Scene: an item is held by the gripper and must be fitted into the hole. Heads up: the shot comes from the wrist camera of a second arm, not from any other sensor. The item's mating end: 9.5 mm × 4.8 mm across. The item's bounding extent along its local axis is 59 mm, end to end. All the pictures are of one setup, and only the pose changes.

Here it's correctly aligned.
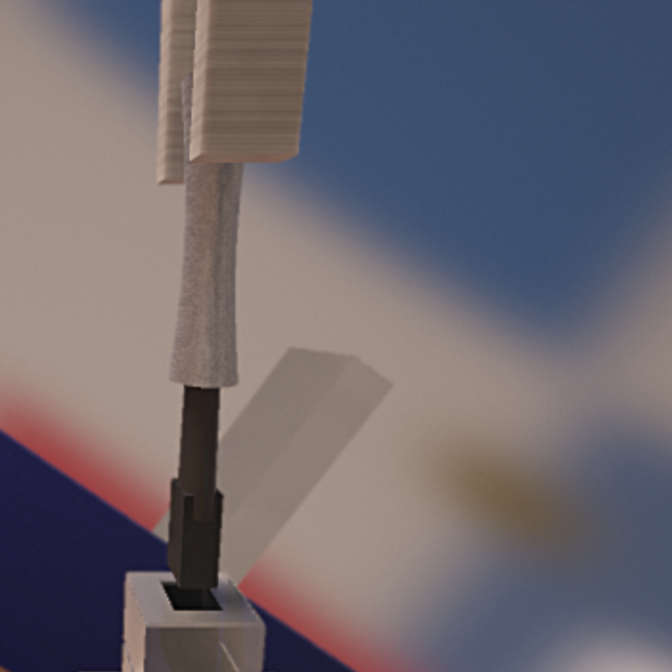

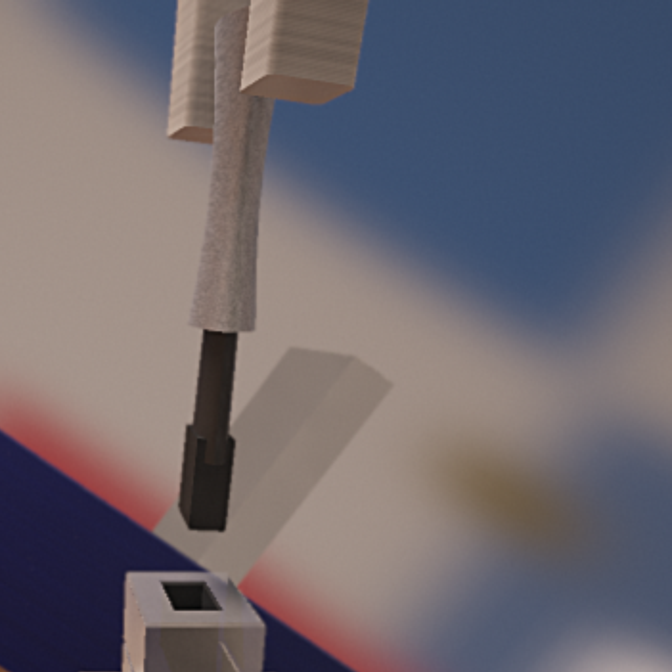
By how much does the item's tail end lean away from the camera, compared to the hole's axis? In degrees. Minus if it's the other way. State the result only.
-2
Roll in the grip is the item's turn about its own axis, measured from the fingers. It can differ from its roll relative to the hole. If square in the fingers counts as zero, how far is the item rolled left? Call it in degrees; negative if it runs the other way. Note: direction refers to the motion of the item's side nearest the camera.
13
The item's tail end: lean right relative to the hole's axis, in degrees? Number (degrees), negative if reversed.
2
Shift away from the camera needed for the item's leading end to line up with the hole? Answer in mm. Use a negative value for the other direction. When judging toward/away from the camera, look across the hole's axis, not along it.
-5
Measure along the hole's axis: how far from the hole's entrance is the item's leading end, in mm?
9 mm

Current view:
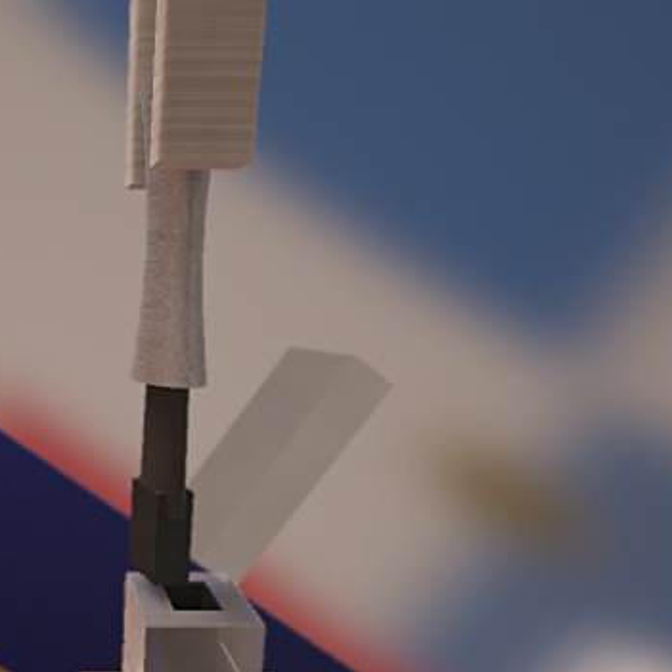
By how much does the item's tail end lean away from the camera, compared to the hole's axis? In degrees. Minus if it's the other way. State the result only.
0
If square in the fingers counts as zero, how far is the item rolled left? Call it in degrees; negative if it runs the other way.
-12
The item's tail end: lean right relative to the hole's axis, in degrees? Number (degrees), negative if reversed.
0
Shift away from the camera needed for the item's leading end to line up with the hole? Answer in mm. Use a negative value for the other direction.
-2
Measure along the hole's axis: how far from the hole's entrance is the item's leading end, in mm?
2 mm

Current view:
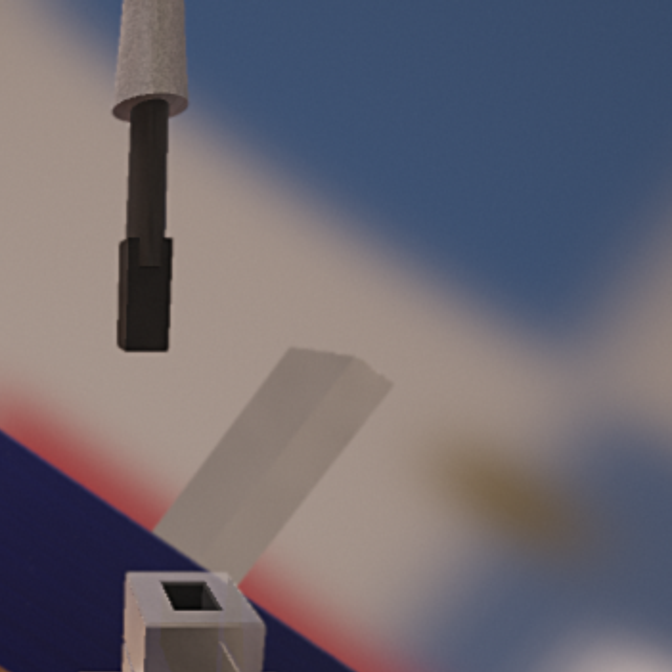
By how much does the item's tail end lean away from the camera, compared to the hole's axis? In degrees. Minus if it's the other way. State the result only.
0
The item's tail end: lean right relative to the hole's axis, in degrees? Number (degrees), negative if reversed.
0
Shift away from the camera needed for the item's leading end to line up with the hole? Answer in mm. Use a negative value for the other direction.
7
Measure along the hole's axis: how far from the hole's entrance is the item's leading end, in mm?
32 mm

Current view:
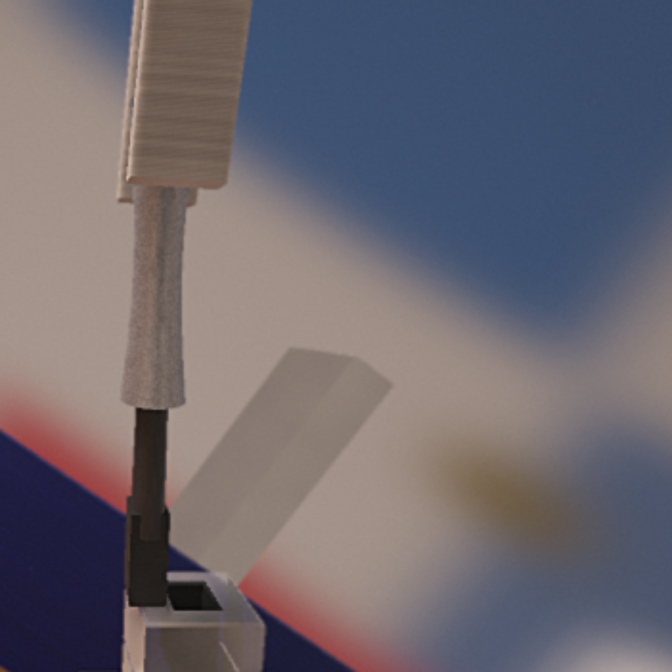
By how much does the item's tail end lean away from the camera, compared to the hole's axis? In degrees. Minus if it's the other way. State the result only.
0
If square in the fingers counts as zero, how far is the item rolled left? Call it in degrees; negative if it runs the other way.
0
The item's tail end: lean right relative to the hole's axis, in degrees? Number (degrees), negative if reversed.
0
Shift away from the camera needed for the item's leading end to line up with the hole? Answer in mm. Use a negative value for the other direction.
1
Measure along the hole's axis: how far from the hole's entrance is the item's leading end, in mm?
0 mm

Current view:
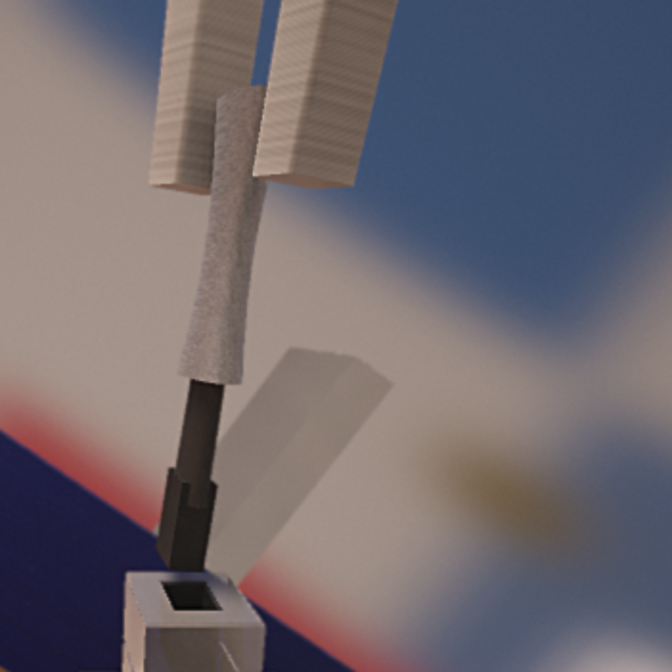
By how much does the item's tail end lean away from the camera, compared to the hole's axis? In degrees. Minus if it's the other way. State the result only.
1
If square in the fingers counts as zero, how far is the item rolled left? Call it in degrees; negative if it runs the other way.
24
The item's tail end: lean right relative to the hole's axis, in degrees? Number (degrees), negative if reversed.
6
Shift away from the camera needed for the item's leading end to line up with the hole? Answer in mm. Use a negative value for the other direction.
-8
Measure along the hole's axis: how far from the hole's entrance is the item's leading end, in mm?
2 mm

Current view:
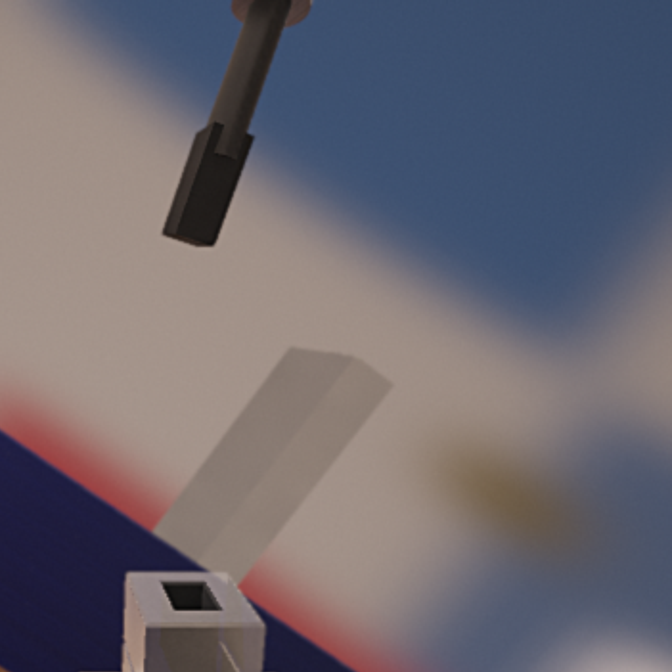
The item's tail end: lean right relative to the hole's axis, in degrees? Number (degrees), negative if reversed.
17
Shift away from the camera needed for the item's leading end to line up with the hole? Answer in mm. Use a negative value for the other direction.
1
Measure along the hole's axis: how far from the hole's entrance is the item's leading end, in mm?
44 mm

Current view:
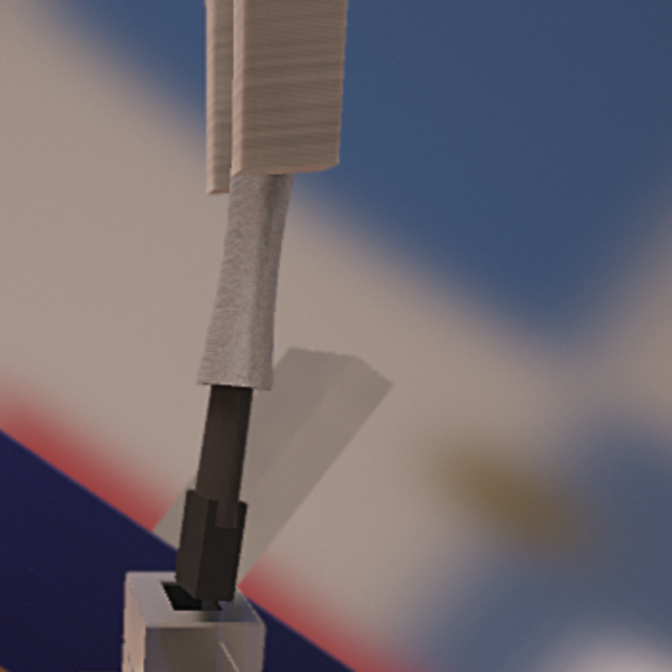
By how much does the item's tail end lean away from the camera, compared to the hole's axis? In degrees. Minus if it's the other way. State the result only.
7
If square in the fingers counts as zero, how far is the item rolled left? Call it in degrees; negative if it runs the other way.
-9
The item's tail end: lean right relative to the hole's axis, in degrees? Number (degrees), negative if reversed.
5
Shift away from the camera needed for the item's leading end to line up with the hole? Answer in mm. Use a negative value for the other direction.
5
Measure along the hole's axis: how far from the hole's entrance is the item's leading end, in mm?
2 mm
